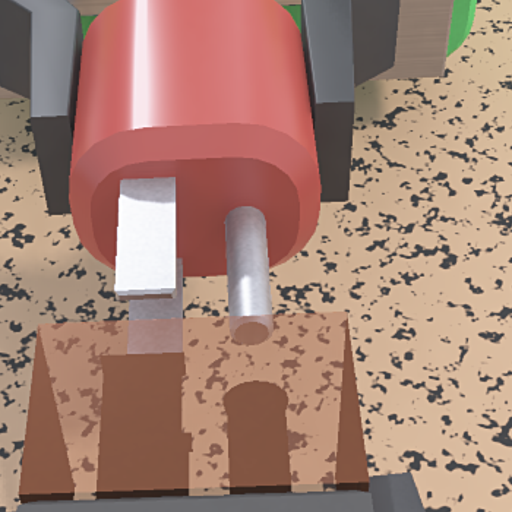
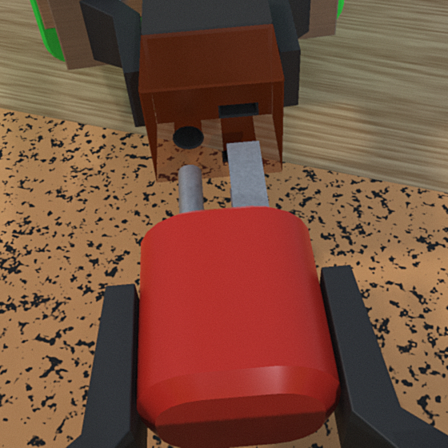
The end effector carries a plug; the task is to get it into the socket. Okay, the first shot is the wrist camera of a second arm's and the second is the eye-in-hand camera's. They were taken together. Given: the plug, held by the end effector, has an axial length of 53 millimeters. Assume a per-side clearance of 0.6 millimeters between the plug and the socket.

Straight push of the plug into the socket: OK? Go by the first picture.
Yes. It's lined up and straight, so guide it straight in.
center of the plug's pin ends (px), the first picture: (197, 335)
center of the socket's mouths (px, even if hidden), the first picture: (198, 404)
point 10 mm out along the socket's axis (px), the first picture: (197, 332)
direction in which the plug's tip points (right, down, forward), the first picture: [0.01, 0.75, -0.66]
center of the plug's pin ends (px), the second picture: (218, 168)
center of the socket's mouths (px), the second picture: (215, 135)
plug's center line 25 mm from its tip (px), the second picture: (227, 269)
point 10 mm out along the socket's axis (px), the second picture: (218, 168)
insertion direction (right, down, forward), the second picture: [-0.06, -0.75, 0.66]
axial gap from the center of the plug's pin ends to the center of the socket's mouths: 9.7 mm
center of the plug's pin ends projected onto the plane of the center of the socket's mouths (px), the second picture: (215, 136)
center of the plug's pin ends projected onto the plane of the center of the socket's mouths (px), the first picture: (198, 405)

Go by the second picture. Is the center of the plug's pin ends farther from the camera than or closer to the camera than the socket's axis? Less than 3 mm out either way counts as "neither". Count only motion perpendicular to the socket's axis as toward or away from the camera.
neither

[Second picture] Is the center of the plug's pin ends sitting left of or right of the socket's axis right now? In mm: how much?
0.0 mm
